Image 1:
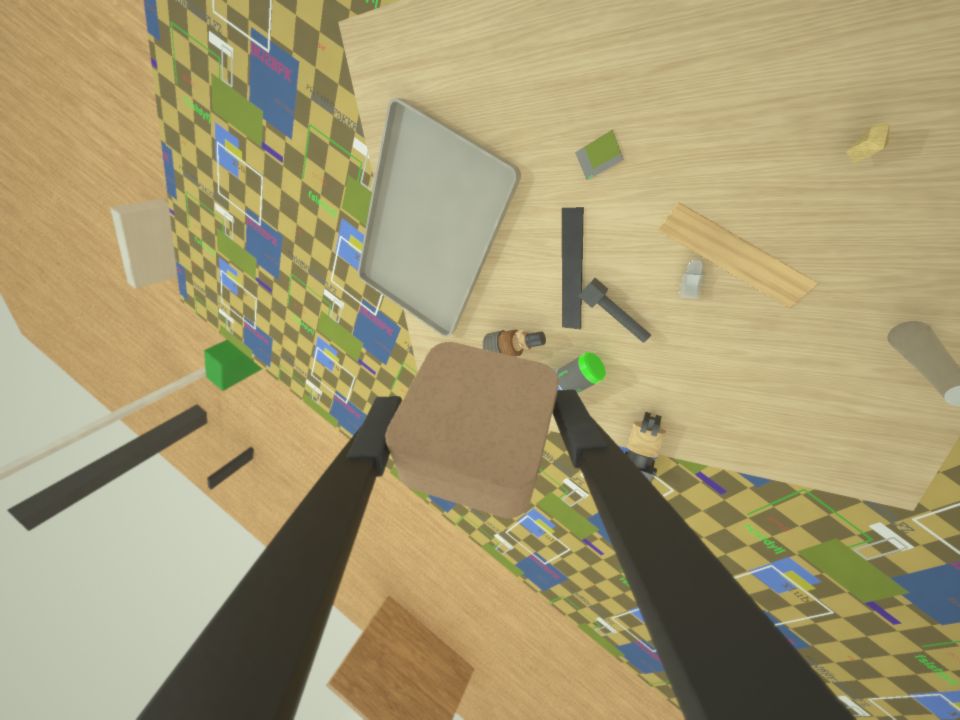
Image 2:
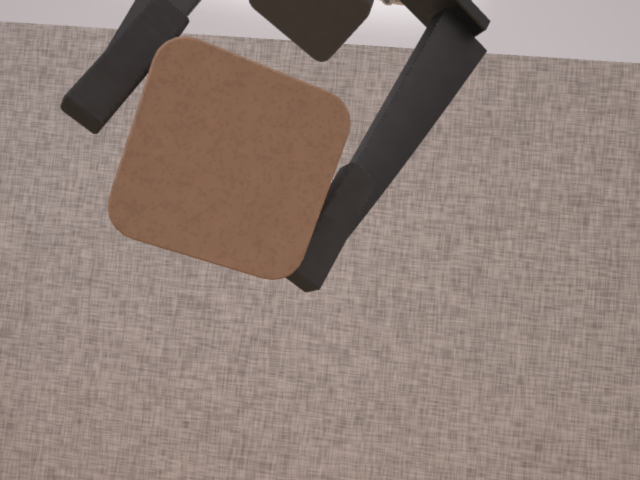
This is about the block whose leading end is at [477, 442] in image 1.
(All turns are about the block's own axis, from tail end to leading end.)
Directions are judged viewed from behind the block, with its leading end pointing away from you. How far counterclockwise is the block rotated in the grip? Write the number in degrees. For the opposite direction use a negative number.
-19
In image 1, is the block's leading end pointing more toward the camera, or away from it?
away
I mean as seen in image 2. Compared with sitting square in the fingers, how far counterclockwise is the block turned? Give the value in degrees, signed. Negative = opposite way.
+19
